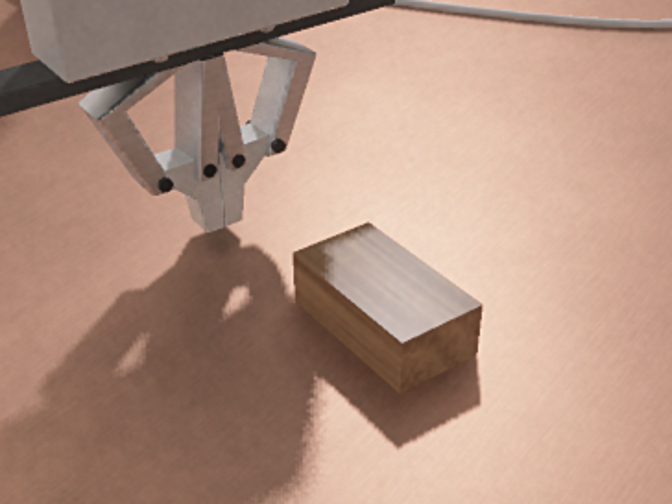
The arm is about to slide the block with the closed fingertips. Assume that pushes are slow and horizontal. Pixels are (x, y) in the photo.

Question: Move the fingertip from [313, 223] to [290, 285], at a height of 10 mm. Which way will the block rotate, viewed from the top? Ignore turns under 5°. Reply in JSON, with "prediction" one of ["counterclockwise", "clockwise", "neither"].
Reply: {"prediction": "counterclockwise"}
